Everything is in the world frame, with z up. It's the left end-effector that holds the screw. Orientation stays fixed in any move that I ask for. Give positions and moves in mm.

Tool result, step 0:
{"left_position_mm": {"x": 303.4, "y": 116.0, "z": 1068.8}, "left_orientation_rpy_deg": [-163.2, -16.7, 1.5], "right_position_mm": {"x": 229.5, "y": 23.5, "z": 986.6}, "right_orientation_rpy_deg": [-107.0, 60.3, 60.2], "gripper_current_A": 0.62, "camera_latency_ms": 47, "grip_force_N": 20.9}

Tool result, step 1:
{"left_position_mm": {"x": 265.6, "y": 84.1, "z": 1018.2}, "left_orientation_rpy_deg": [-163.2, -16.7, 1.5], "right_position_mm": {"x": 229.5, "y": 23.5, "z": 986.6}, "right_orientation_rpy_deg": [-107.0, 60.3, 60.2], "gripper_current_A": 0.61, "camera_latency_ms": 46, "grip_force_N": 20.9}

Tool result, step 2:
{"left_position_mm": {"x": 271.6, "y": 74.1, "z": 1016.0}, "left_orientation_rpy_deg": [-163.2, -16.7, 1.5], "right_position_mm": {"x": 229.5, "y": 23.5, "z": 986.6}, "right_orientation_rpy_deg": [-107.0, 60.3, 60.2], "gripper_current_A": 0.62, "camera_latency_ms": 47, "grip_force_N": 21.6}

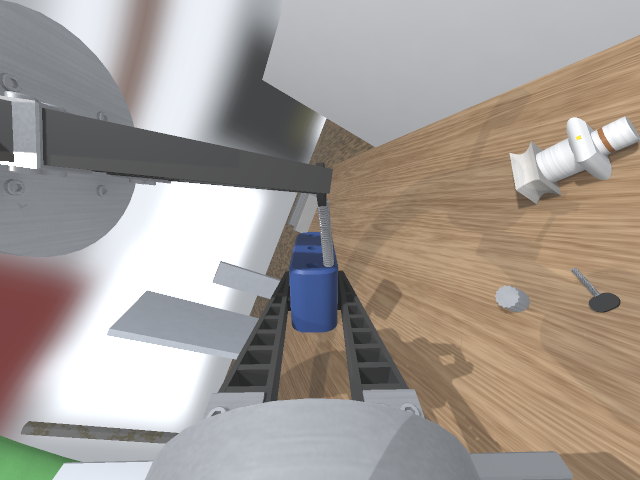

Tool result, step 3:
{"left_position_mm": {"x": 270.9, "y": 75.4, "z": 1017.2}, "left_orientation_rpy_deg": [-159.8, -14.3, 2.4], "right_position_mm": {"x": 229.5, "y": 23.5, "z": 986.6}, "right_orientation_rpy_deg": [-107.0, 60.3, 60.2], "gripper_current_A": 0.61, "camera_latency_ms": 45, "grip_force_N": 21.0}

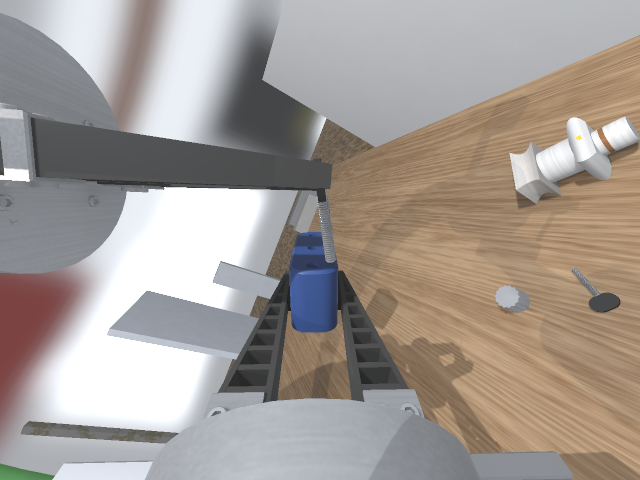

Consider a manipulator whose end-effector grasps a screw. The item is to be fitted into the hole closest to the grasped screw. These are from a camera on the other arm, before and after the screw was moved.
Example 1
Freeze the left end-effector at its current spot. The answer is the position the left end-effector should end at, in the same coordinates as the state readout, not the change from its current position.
{"x": 270.9, "y": 75.4, "z": 1017.2}
